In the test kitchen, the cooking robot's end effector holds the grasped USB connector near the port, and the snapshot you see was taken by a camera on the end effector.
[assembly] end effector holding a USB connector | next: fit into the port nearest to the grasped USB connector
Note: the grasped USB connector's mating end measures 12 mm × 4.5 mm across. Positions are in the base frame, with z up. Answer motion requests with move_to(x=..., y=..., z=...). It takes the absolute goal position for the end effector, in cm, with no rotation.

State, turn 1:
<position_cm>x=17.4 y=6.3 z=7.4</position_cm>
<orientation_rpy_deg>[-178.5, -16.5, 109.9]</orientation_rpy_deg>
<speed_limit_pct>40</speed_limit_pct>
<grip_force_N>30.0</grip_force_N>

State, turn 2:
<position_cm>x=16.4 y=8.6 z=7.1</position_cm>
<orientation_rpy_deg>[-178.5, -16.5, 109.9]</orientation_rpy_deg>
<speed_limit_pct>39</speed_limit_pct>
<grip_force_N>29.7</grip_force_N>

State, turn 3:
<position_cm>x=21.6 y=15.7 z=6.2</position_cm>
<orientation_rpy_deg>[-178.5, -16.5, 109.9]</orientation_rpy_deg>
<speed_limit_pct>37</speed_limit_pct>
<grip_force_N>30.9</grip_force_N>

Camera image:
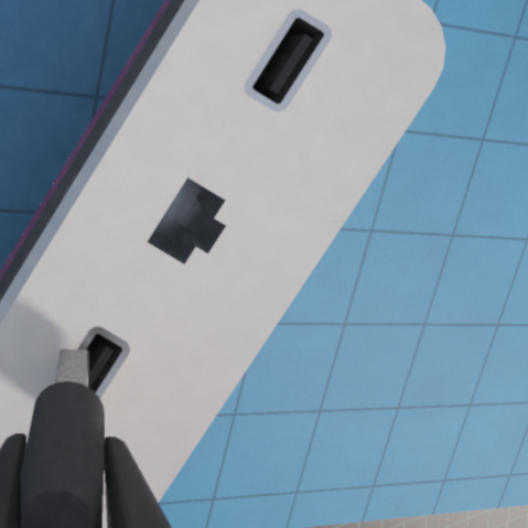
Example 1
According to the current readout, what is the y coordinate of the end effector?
15.7

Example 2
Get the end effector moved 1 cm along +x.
move_to(x=22.6, y=15.7, z=6.2)
